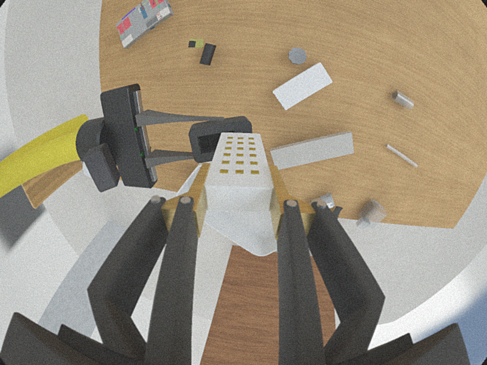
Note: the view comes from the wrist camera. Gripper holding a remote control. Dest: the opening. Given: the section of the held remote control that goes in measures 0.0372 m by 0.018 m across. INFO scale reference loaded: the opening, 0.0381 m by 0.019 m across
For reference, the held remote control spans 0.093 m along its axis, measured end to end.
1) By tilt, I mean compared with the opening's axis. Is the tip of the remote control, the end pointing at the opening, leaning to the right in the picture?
Yes
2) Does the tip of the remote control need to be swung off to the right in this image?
No.
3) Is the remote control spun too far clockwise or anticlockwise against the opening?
clockwise
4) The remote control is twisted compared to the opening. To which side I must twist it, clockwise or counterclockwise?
Counterclockwise
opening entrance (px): (217, 142)
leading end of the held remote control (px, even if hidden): (240, 141)
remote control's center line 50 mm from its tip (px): (239, 164)
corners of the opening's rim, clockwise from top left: (197, 136), (234, 130), (236, 147), (200, 154)
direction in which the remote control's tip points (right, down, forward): [0.00, -0.55, 0.84]
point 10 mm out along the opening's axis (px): (217, 145)
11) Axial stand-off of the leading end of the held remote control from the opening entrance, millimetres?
Hard to tell from this far: about 0 to 10 mm. A closer look would help.
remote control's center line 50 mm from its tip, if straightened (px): (250, 163)
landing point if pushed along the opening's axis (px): (239, 139)
